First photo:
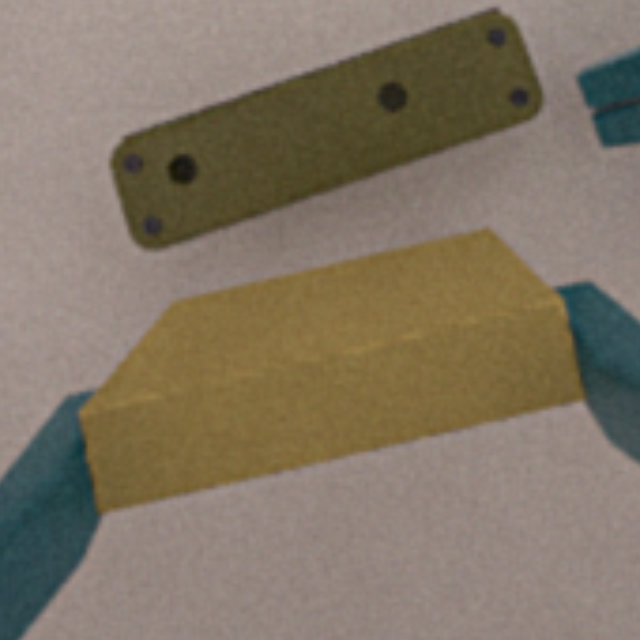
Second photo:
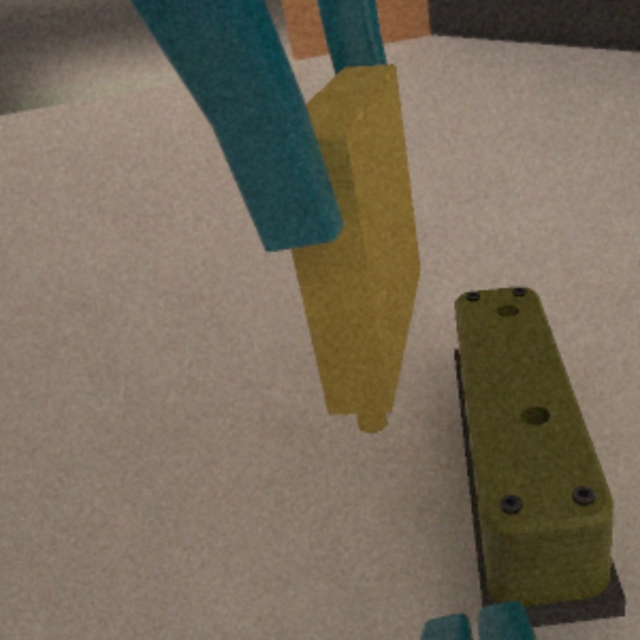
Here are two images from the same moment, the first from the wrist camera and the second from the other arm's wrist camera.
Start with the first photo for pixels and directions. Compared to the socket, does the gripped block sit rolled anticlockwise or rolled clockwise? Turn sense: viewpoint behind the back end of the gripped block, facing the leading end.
clockwise
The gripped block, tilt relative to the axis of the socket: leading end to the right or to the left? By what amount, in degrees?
0.0 degrees
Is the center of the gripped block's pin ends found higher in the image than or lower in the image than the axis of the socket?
lower
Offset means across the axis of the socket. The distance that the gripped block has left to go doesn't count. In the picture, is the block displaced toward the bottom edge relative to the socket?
Yes
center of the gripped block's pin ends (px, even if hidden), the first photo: (339, 284)
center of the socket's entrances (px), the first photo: (287, 133)
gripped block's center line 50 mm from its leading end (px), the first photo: (334, 372)
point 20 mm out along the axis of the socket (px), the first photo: (279, 139)
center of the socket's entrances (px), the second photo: (519, 356)
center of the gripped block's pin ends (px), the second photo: (388, 363)
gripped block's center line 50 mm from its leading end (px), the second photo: (354, 156)
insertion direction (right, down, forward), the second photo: [0.06, 0.86, 0.51]
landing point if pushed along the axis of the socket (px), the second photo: (389, 371)
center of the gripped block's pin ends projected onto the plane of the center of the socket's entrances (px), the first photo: (339, 281)
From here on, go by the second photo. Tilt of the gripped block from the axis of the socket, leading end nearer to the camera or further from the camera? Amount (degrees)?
0.0 degrees
